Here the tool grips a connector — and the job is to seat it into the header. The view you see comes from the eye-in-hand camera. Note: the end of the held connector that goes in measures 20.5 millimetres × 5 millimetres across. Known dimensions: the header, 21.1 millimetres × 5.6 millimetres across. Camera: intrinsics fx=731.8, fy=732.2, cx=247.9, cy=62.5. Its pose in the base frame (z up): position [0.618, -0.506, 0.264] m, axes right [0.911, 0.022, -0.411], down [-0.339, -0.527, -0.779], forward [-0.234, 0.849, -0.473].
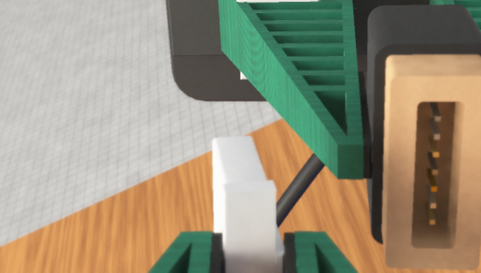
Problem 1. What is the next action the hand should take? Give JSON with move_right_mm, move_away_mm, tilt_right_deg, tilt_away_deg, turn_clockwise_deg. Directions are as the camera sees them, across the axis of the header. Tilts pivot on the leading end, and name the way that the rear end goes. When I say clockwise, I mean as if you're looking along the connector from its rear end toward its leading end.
{"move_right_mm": 25.9, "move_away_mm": -4.0, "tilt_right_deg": -14, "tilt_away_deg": 1, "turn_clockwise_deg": -3}
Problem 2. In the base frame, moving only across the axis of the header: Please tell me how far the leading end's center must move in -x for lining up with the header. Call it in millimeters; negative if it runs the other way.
-25.6
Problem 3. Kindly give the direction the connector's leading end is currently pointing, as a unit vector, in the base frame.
[-0.24, 0.96, -0.12]
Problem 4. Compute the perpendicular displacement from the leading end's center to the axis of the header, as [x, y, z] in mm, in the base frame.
[25.6, -1.0, -5.3]
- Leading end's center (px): (232, 207)
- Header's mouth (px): (436, 178)
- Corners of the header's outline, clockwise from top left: (417, 101), (464, 101), (454, 249), (411, 248)
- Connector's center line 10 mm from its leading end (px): (243, 251)
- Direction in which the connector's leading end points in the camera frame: [-0.15, -0.33, 0.93]
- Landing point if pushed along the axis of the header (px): (233, 203)
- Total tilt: 14.4°
